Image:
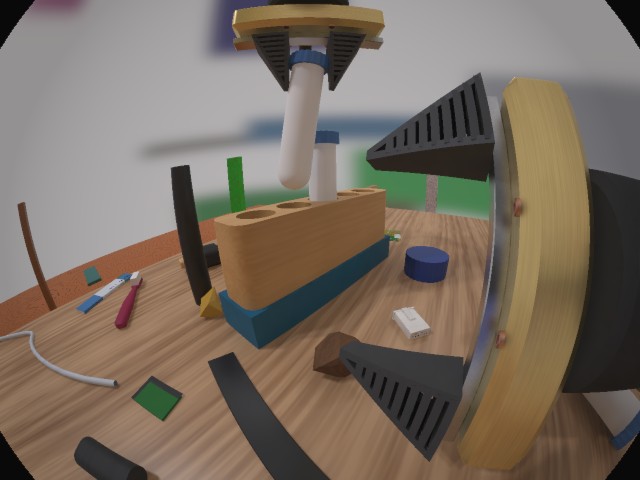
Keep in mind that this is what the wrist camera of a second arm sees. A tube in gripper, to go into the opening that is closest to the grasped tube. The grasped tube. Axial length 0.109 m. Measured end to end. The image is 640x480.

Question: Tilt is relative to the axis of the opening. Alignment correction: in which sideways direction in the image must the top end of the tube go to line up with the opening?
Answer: Left
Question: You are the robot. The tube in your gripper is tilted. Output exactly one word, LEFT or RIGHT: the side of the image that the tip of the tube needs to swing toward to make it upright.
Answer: RIGHT
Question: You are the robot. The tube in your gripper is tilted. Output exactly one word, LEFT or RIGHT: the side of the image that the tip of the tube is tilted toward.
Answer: LEFT
